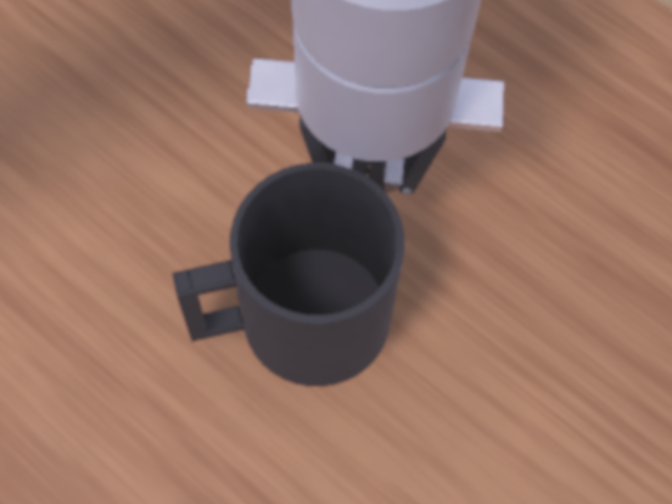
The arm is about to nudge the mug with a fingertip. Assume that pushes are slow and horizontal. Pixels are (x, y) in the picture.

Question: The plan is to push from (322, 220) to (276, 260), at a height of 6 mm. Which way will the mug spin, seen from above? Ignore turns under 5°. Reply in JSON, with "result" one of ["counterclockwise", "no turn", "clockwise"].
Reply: {"result": "counterclockwise"}
